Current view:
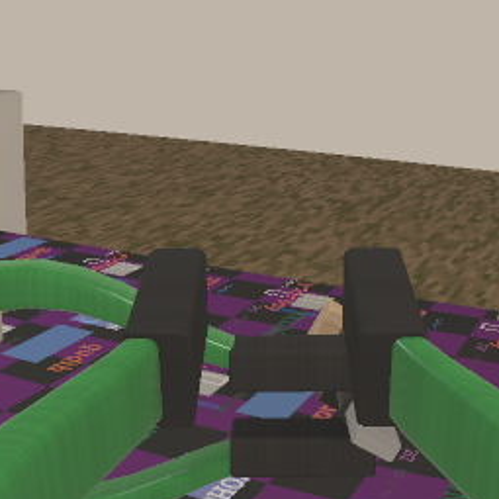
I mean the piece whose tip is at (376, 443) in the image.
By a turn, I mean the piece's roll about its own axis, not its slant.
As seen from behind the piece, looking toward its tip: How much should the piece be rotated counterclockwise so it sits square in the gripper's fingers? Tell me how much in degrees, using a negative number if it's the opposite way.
-30
